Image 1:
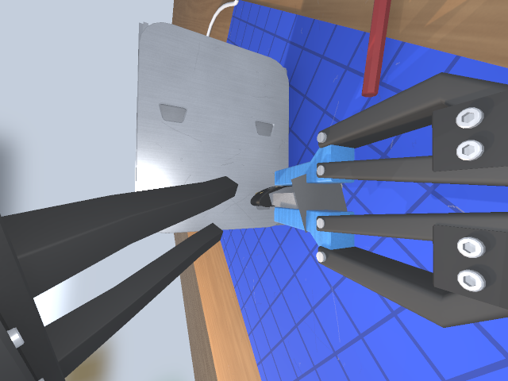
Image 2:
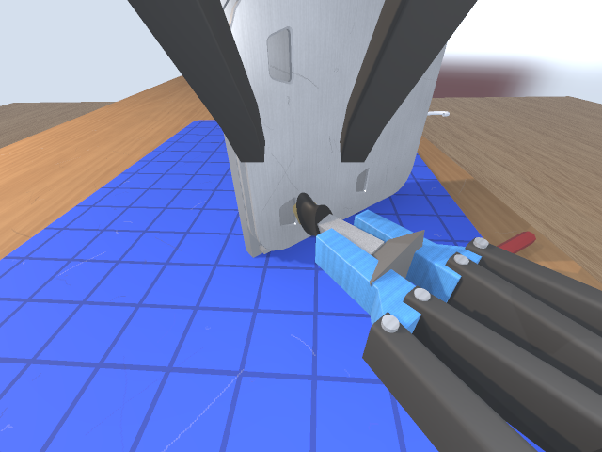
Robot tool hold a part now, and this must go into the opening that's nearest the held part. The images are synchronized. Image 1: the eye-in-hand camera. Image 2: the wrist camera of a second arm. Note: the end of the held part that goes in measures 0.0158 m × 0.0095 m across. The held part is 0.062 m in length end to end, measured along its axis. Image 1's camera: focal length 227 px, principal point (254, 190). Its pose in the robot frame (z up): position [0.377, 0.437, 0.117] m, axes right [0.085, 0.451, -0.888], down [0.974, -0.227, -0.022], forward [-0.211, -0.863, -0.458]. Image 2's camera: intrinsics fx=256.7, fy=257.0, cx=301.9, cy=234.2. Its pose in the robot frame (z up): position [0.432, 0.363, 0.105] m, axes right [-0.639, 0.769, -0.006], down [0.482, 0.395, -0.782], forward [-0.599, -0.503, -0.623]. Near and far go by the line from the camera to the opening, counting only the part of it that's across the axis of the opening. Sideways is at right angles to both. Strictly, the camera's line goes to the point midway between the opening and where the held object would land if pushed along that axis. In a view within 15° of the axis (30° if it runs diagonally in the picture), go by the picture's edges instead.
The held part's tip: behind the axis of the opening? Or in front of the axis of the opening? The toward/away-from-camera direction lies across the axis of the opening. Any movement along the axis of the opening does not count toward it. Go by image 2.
Behind

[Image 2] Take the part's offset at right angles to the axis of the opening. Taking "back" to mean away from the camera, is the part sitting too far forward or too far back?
too far back

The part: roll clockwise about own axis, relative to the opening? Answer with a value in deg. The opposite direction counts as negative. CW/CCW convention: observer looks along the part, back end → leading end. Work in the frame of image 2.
-19

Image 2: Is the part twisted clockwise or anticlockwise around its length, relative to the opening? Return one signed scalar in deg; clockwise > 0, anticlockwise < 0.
-19
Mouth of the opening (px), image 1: (264, 202)
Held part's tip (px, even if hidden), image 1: (263, 195)
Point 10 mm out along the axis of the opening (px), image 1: (270, 202)
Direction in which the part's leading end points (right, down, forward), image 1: [-0.46, 0.02, 0.89]
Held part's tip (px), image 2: (299, 209)
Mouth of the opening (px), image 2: (288, 214)
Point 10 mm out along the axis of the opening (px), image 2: (300, 222)
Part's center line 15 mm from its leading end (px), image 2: (317, 222)
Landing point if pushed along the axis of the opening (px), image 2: (296, 207)
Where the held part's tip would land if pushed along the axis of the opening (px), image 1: (261, 195)

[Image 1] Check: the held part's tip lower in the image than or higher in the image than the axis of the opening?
Higher
